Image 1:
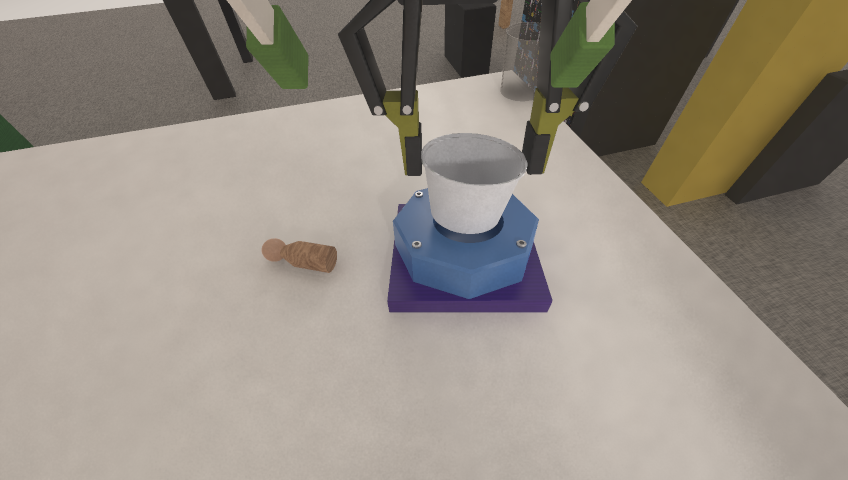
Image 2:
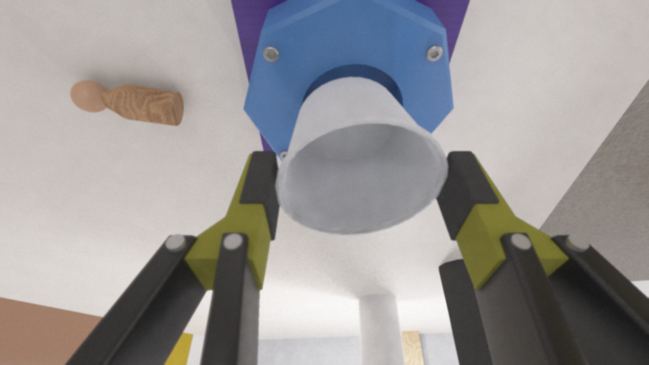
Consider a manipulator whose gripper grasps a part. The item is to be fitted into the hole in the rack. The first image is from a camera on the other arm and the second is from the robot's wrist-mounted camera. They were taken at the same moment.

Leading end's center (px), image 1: (465, 211)
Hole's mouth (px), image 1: (468, 219)
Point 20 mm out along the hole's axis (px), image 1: (469, 195)
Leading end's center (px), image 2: (347, 123)
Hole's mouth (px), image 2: (351, 113)
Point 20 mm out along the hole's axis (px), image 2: (354, 139)
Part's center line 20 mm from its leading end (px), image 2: (353, 152)
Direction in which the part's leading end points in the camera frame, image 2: [-0.07, -0.74, 0.67]
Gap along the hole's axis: 7.5 mm
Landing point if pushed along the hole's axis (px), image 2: (346, 114)
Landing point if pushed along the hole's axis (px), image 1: (464, 220)

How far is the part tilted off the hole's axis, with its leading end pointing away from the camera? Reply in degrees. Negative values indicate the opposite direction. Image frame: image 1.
-1

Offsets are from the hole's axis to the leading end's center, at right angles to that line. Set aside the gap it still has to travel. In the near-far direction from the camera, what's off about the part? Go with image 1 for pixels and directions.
It's too near the camera.

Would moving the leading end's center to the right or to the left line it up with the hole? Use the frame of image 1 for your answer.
Right

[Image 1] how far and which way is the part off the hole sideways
2.2 mm left

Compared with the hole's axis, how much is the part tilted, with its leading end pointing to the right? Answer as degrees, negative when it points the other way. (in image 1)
-4

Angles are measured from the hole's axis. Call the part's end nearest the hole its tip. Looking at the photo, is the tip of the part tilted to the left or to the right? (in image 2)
To the left.
